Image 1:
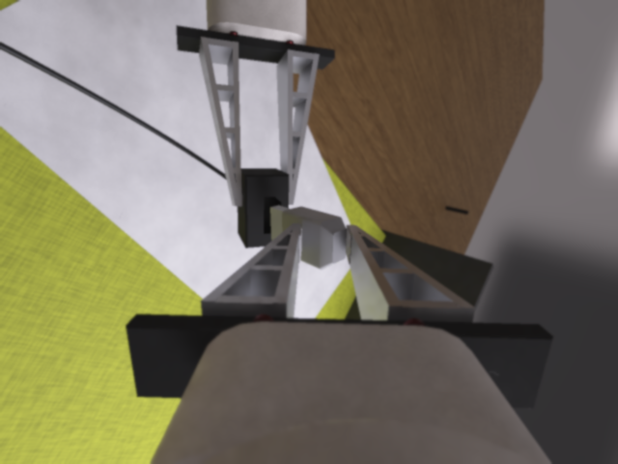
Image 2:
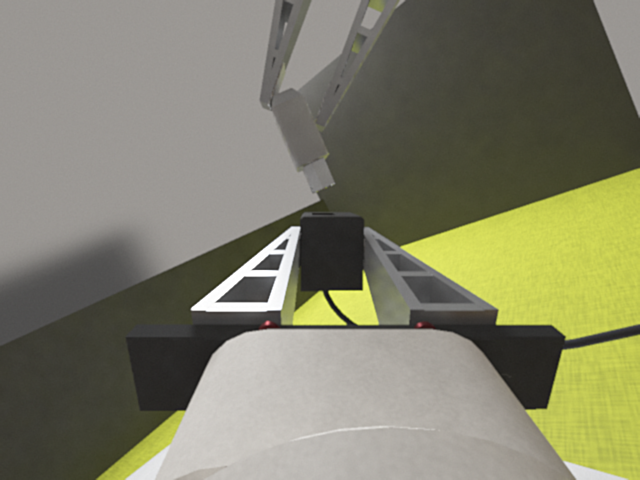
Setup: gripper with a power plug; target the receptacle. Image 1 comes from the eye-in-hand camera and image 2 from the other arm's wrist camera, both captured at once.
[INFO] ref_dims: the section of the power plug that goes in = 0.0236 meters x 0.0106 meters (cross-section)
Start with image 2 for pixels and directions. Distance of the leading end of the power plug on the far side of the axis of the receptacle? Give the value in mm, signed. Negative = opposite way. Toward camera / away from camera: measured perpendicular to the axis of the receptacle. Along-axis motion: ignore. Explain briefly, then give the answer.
Image 2: leading end at [322, 189], receptacle at [323, 213]
Image 1: leading end at [277, 224], receptacle at [272, 215]
Let g be the gap along the axis, d the offset away from image 2's camera, and s the offset to the right in image 2
s ≈ -0.1 mm
In image 2 it looks 12.8 mm out along the axis: 1.0 g + 0.05 d = 12.8
In image 1 it looks 1.8 mm across the axis (down is positive): 0.72 d + 0.69 s = 1.8
Solving: g = 12.7 mm, d = 2.6 mm
So: 2.6
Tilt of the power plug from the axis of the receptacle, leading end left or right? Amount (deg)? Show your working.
Leading end at [322, 189]
30 mm back along its center line: [299, 134]
If it were straight, that would be at [323, 129]
The difference has a component of 23.9 px left
At about 1.98 px/mm, that's 23.9 / 1.98 = 12.1 mm
Its tail end leans asin(12.1 / 30) = 24° that way, so its leading end points right
So: 24 degrees right
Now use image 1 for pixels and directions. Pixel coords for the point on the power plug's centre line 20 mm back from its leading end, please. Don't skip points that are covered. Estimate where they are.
[300, 232]
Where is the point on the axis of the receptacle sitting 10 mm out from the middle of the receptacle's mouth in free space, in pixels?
[276, 219]
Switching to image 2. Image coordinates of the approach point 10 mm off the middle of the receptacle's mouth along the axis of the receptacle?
[323, 194]
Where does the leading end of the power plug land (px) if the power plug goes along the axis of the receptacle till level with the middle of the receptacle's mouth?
[322, 213]
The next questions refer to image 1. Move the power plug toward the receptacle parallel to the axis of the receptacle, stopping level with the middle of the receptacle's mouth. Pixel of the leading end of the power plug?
[272, 219]
